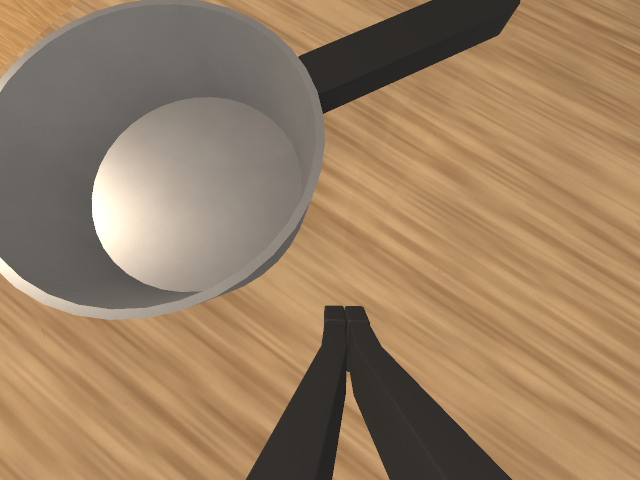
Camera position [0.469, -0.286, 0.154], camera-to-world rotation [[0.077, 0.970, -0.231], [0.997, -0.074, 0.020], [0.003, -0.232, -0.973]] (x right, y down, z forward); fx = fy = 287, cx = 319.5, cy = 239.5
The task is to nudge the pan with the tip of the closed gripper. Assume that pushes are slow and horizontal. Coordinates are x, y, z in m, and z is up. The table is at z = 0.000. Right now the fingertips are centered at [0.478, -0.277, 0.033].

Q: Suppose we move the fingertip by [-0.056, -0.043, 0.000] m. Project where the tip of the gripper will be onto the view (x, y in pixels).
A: [235, 206]

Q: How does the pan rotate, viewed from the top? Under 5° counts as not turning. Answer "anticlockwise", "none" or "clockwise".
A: none
